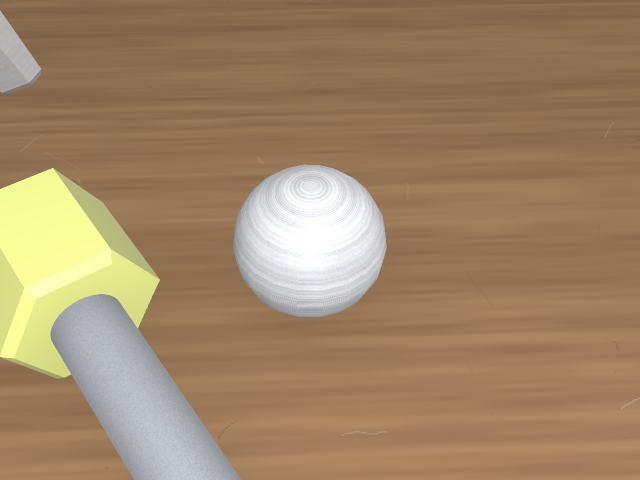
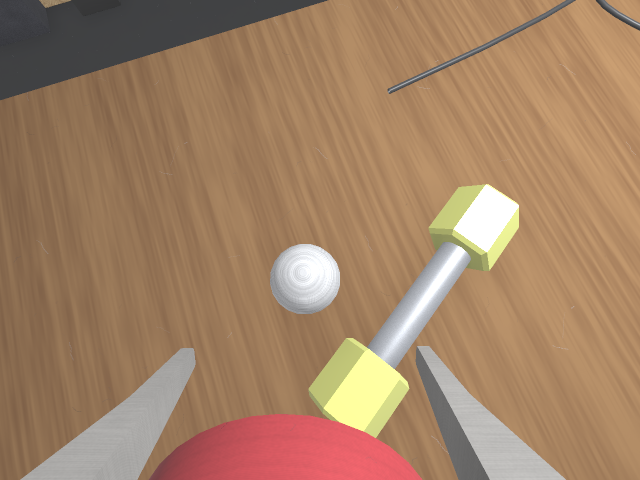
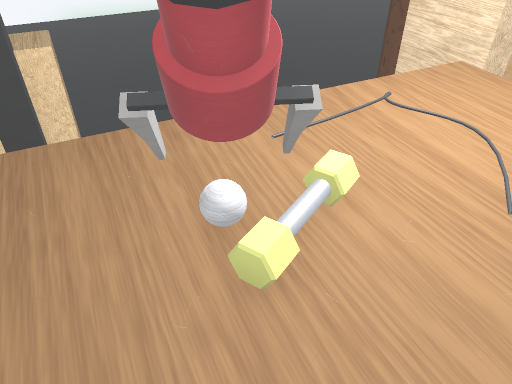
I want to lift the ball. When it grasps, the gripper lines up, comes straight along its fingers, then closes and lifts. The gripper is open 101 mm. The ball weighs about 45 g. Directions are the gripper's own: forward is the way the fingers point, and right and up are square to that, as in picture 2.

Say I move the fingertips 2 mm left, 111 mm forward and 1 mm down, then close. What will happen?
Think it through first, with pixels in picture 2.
Open fingertips: (242, 275) and (376, 273)
Their height above the table: 26 mm
Way in: clear.
The fingers overlap it by 28 mm from their tips.
Width at the pads: 51 mm
Once gripped, the pads press on it head-on.
Weight: about 45 g
Center of mass: (305, 278)
The pads can hold that.
Answer: It's held firmly, and lifts cleanly.

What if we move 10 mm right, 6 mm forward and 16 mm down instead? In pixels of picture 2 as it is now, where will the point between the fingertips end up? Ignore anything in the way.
(327, 378)

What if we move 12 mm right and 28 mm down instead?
(332, 407)

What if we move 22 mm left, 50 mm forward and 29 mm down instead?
(274, 352)

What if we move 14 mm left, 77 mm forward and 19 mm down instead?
(291, 317)

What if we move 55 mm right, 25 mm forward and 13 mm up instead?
(414, 304)

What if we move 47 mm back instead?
(297, 433)

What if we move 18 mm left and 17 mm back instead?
(260, 378)

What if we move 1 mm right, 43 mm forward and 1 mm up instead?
(311, 311)
